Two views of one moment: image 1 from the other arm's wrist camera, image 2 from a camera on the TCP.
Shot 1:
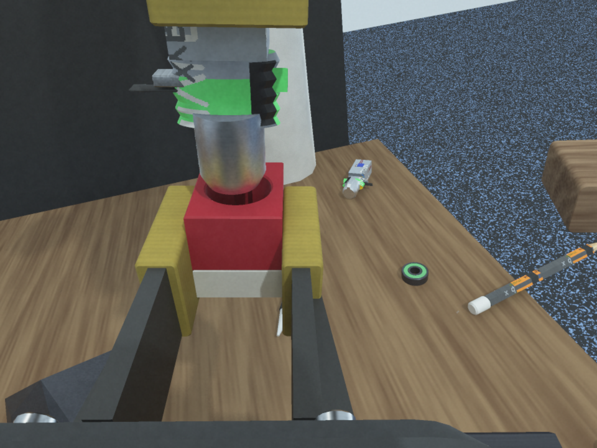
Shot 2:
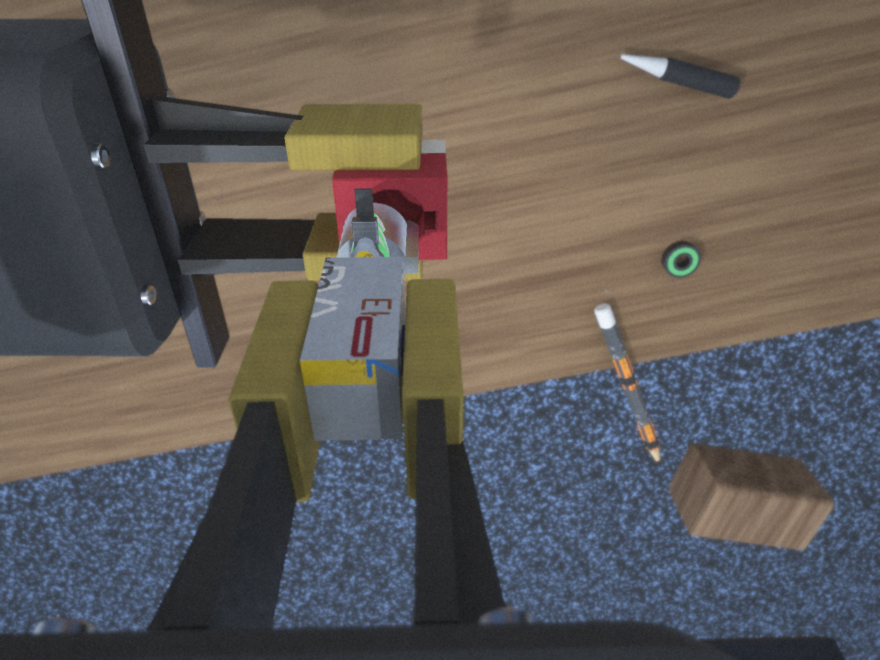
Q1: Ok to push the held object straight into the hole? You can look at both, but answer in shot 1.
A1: Not yet. Shift the held object 0.9 mm right and 3.2 mm to the far side. Then guide it straight in.
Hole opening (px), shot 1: (238, 186)
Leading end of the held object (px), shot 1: (234, 181)
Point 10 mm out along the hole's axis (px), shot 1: (235, 146)
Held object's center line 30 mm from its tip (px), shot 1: (222, 35)
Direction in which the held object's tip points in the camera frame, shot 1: [-0.02, 0.81, 0.58]
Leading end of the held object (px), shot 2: (376, 226)
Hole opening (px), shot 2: (392, 221)
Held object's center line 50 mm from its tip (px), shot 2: (357, 376)
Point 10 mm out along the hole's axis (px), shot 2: (390, 243)
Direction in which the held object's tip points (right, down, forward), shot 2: [-0.02, -0.60, 0.80]
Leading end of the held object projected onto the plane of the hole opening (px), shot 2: (377, 220)
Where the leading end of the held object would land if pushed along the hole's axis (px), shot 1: (235, 193)

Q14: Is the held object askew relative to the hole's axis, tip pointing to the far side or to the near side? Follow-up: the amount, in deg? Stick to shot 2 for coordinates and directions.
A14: 0°
